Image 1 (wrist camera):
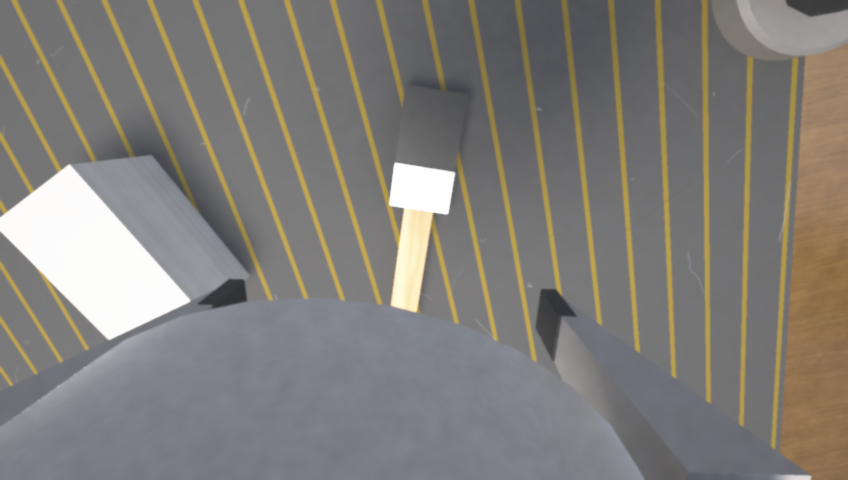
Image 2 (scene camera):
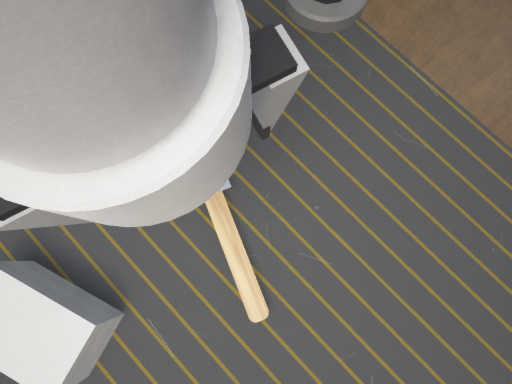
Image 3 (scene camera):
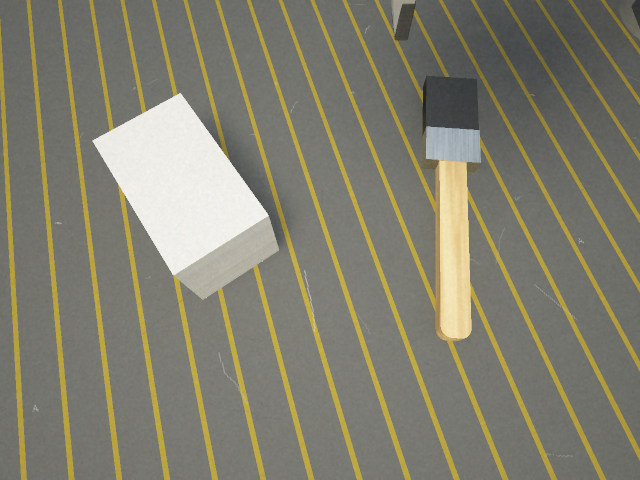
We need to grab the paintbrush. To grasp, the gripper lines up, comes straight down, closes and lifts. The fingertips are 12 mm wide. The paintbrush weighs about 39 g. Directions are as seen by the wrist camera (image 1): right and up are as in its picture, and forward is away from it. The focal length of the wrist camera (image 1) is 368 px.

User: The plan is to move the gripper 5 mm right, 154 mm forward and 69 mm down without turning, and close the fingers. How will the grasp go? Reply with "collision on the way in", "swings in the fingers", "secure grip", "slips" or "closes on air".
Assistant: secure grip

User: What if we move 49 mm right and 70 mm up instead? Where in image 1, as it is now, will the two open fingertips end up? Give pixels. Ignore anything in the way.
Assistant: (397, 85) and (687, 94)

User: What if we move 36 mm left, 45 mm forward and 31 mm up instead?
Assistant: (215, 215) and (426, 221)

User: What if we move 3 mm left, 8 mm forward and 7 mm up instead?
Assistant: (250, 276) and (520, 284)
